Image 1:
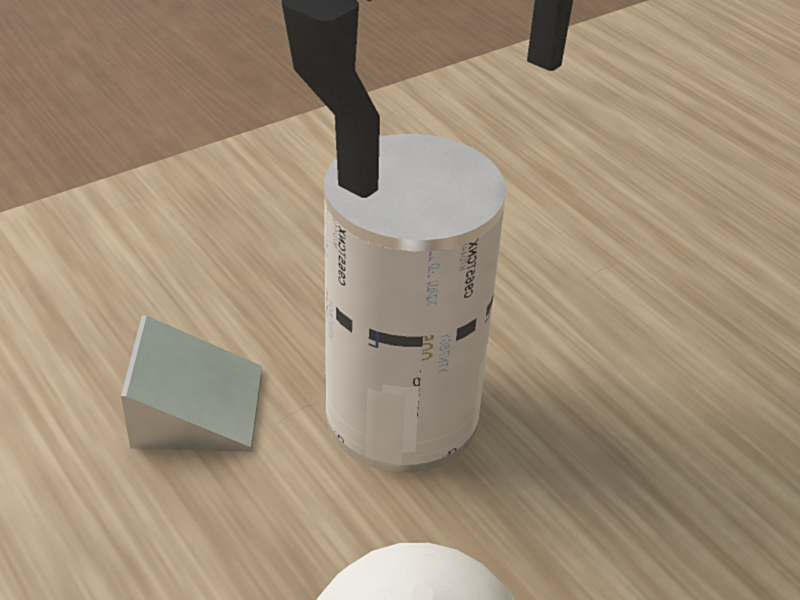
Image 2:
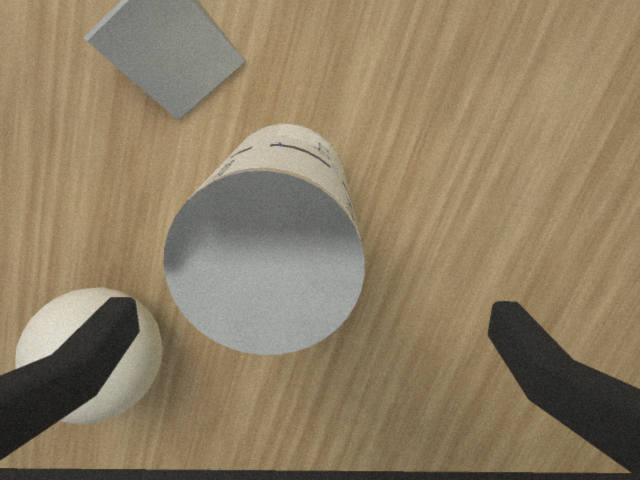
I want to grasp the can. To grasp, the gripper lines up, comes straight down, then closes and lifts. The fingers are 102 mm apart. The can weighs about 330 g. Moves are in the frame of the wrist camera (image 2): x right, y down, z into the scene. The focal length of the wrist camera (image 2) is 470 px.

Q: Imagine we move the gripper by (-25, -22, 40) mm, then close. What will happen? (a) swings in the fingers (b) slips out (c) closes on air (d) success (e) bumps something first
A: d
